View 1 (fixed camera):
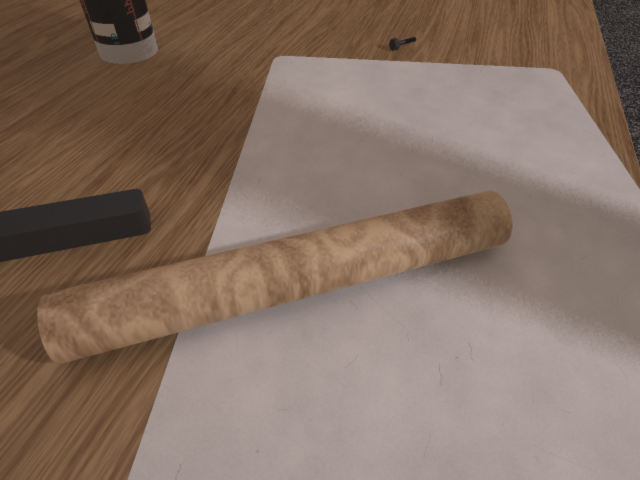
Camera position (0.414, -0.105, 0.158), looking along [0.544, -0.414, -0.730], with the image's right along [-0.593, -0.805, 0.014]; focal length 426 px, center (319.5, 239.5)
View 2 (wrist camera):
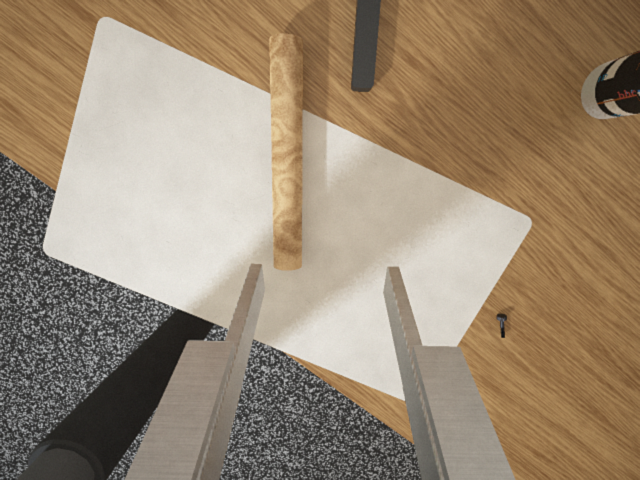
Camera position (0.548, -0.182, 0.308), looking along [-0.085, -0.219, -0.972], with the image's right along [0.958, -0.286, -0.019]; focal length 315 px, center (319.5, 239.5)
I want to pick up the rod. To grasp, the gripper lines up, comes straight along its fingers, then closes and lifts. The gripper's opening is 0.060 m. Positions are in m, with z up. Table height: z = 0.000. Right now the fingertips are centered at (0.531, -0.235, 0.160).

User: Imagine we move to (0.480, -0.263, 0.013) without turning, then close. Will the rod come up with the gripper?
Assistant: Yes

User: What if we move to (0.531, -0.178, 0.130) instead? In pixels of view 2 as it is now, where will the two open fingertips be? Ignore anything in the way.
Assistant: (240, 164) and (349, 165)

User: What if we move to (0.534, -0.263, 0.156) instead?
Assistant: (288, 321) and (402, 324)

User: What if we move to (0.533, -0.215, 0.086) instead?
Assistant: (277, 215) and (361, 216)

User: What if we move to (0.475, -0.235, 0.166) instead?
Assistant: (154, 311) and (274, 314)

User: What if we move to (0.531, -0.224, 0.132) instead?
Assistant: (266, 242) and (371, 244)

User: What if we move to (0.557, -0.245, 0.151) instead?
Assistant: (319, 275) and (434, 277)

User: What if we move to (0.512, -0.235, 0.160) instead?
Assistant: (228, 287) and (347, 289)

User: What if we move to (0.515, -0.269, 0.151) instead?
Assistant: (259, 334) and (368, 337)
